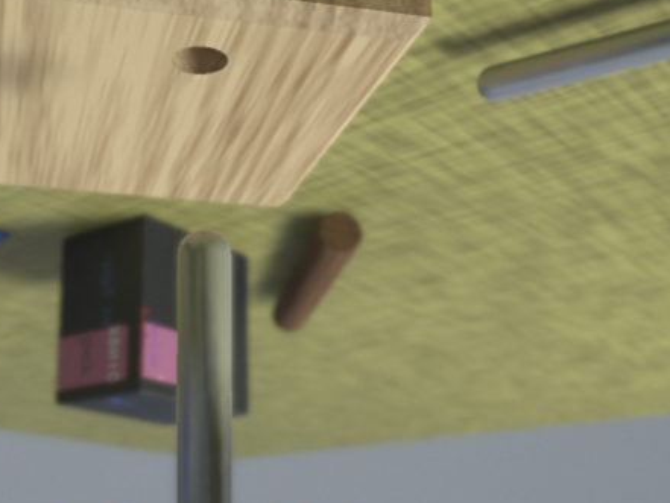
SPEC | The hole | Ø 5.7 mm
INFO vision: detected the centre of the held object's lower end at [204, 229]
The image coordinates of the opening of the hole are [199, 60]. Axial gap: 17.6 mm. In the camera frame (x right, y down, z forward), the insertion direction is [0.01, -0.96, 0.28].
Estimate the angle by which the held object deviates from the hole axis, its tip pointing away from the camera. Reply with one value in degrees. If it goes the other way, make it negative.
-7.0
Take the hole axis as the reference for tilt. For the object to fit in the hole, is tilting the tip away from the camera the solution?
Yes
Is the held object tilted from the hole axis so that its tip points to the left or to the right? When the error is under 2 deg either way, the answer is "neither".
neither
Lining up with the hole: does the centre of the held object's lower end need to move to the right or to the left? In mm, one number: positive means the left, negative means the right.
0.6
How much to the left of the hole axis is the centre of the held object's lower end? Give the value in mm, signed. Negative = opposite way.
-0.6
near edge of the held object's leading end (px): [204, 227]
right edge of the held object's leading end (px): [216, 229]
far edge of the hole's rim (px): [199, 74]
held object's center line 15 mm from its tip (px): [204, 385]
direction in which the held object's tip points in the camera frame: [0.00, -0.99, 0.16]
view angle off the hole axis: 61.2 deg
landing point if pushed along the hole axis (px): [205, 65]
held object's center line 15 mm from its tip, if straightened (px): [203, 383]
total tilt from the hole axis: 7.1 deg
